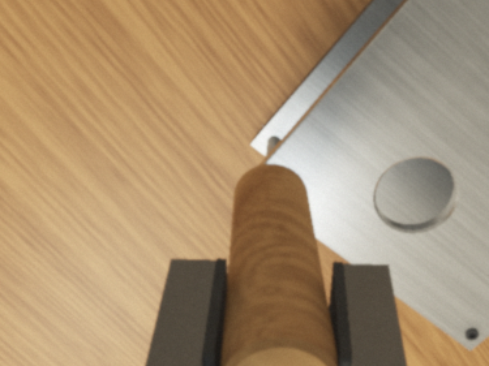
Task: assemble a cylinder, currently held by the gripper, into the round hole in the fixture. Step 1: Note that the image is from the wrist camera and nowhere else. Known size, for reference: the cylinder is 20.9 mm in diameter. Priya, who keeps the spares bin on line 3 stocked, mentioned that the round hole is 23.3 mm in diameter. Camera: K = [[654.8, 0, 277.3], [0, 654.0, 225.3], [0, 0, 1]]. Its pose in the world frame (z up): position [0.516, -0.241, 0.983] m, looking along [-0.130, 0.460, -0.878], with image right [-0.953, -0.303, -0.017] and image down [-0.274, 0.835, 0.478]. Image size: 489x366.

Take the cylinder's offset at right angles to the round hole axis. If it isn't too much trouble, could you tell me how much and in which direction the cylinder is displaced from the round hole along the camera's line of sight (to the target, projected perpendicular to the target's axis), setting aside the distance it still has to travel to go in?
9.7 mm toward the camera
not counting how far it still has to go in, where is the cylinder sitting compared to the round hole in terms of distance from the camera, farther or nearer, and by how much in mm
nearer, 9.7 mm
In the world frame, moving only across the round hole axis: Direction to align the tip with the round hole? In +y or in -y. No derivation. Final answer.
-y
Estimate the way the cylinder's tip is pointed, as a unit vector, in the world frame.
[0.03, 0.05, -1.00]
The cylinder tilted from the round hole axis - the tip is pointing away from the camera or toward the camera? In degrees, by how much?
Away, 1°
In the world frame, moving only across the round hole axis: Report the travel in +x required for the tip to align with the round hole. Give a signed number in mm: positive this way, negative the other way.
-40.2
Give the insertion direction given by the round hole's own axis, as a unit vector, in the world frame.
[0.00, 0.00, -1.00]
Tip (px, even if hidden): [270, 196]
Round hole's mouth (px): [416, 196]
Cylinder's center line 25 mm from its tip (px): [273, 237]
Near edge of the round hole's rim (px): [412, 159]
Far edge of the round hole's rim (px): [419, 230]
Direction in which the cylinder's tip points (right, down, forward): [-0.03, -0.45, 0.89]
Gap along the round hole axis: 4.5 mm
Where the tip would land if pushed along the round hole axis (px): [271, 189]
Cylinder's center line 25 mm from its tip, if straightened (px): [268, 240]
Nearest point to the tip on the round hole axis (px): [418, 203]
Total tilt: 3°
